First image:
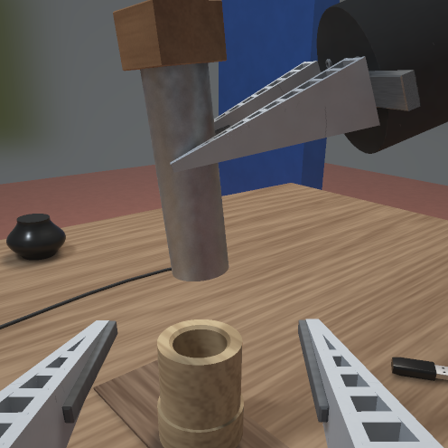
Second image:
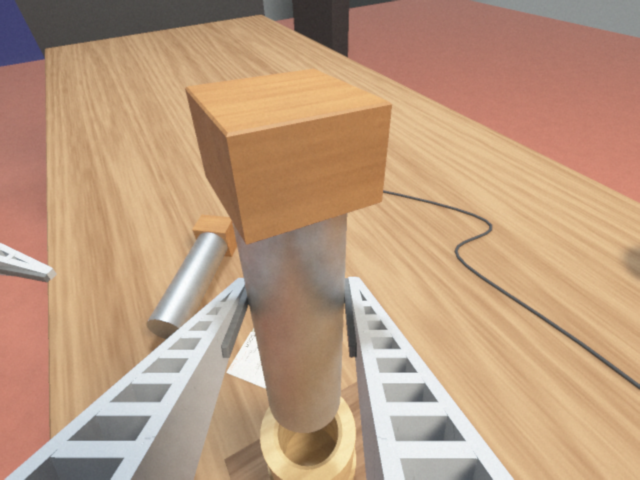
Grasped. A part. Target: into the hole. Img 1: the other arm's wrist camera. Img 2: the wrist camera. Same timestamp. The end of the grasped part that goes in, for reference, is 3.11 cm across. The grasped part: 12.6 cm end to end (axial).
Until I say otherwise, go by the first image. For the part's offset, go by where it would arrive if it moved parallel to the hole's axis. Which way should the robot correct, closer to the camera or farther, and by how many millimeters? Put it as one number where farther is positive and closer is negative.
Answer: -1 mm
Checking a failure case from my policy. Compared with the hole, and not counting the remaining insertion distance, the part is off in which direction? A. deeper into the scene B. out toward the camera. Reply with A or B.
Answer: A
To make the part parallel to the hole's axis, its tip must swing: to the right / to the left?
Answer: Left
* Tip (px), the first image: (200,269)
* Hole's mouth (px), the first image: (200,340)
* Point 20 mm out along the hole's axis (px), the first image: (199,310)
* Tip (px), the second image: (304,395)
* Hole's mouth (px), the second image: (307,430)
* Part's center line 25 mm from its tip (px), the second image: (302,362)
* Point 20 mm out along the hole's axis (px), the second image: (305,415)
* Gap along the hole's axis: 45 mm
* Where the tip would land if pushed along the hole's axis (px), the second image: (309,432)
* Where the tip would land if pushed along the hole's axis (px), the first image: (201,339)
